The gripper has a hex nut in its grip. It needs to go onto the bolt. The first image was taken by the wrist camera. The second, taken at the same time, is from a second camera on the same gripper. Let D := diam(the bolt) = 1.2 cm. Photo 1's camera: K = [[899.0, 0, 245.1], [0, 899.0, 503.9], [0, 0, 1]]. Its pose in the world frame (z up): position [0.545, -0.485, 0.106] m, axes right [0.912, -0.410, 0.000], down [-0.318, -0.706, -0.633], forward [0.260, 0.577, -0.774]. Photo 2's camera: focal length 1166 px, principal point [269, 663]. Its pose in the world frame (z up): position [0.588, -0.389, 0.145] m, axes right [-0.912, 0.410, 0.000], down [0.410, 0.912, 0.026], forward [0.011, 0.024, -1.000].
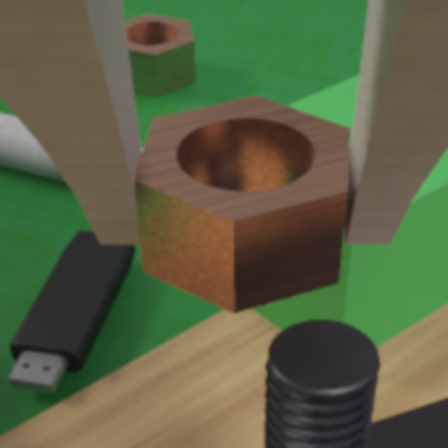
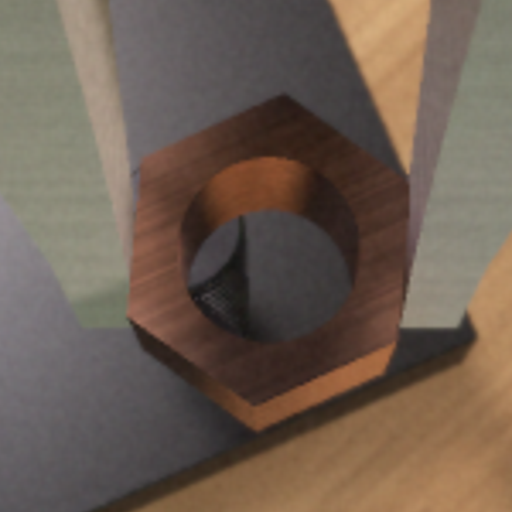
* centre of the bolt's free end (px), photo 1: [323, 353]
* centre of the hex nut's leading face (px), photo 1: [245, 246]
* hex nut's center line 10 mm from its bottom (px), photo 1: [245, 155]
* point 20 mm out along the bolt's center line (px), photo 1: [339, 174]
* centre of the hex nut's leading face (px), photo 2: [269, 292]
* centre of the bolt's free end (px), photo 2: [176, 223]
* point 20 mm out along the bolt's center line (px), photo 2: [152, 120]
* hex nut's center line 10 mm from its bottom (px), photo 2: [269, 251]
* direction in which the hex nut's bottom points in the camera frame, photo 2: [0.00, -0.03, 1.00]
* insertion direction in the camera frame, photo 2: [0.00, -0.03, 1.00]
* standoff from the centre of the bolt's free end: 7.2 mm
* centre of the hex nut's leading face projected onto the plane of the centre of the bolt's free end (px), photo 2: [269, 317]
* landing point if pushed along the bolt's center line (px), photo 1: [245, 303]

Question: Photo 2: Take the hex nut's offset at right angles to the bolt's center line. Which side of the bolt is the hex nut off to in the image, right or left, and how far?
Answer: Right, 6.9 mm

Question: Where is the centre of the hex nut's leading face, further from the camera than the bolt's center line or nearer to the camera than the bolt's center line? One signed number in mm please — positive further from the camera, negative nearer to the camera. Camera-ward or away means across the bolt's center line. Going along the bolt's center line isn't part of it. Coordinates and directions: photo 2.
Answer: -8.9

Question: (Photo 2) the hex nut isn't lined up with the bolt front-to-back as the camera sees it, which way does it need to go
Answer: back, away from the camera
